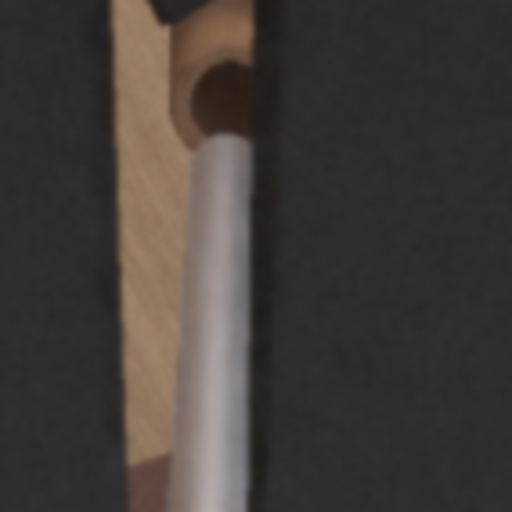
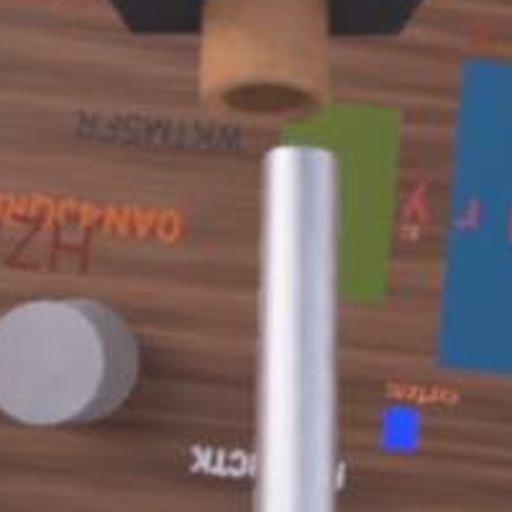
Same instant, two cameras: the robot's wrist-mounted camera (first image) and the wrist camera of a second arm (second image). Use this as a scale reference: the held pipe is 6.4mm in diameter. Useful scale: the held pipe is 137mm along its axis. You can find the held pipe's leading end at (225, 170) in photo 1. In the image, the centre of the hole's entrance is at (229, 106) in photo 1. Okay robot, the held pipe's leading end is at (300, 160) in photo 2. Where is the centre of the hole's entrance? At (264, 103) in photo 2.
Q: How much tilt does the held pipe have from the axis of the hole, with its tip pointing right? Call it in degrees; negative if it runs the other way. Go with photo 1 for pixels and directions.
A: 2
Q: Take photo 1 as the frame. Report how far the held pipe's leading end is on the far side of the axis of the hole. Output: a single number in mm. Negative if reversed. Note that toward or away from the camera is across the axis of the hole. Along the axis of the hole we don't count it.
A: 3.6
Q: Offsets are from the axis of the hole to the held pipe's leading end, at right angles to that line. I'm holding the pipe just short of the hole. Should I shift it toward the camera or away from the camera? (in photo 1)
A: I should shift it toward the camera.
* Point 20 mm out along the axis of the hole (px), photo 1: (234, 220)
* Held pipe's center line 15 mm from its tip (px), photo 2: (297, 336)
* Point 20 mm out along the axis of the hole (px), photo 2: (262, 337)
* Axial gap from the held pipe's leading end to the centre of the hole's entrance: 4.3 mm
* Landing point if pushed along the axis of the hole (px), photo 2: (300, 113)
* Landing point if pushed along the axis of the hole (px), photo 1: (225, 147)
